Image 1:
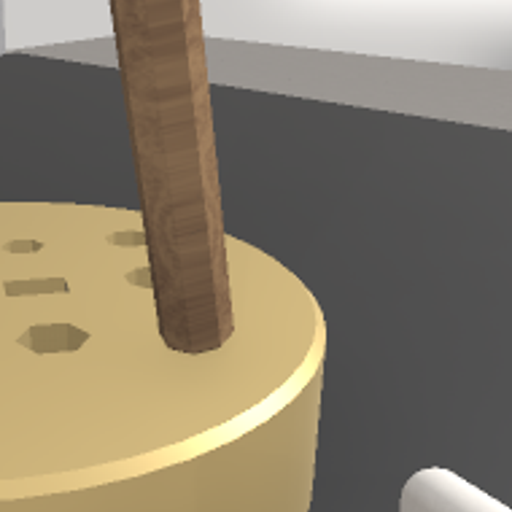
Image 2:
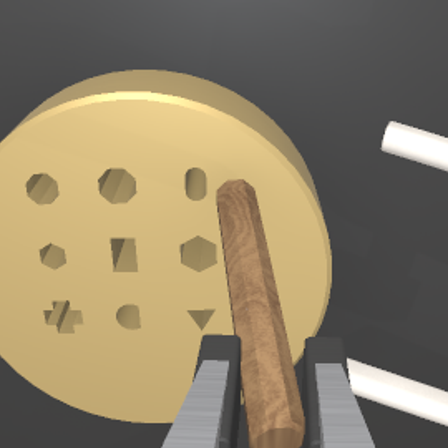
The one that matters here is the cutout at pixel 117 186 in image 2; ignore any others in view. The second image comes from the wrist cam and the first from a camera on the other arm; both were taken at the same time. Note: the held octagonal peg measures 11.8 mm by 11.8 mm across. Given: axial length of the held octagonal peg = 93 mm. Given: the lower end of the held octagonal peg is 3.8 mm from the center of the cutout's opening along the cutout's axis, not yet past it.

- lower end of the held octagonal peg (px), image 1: [197, 336]
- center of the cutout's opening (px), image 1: [154, 277]
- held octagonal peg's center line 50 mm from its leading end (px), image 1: [160, 48]
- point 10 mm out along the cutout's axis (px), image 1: [155, 231]
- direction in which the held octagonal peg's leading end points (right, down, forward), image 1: [0.17, 0.86, 0.49]
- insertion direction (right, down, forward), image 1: [0.02, 0.93, 0.38]
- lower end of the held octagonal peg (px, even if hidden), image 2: [235, 194]
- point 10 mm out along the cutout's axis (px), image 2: [111, 198]
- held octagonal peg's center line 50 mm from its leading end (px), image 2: [254, 301]
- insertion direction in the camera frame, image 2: [0.02, -0.56, 0.83]
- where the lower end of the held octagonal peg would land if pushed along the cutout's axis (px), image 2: [235, 189]
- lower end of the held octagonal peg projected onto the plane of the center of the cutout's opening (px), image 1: [196, 356]
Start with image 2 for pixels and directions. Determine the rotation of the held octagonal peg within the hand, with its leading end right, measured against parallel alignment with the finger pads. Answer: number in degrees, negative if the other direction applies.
-8.8
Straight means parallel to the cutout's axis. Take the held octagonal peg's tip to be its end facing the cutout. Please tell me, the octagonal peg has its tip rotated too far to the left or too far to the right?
Too far to the left.
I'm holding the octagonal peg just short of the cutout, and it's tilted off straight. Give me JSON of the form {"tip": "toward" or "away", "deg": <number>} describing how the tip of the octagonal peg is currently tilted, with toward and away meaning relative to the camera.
{"tip": "toward", "deg": 8.0}
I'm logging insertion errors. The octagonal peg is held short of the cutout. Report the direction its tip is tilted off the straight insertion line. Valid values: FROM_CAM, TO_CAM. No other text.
TO_CAM
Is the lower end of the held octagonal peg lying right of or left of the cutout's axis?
right
